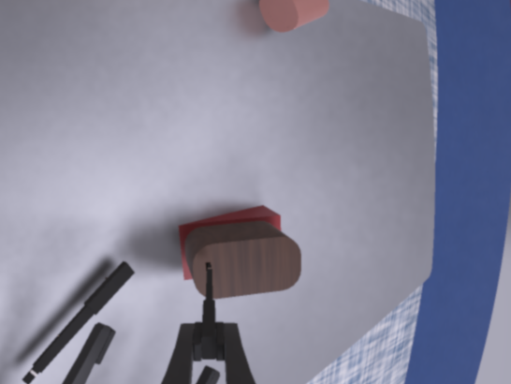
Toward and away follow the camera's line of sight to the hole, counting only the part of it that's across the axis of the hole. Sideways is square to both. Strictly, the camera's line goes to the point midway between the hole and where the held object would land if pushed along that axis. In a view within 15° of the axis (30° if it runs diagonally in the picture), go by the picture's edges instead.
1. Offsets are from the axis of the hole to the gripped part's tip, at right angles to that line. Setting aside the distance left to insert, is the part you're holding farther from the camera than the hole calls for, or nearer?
Nearer

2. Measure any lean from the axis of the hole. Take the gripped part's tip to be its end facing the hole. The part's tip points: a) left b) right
b
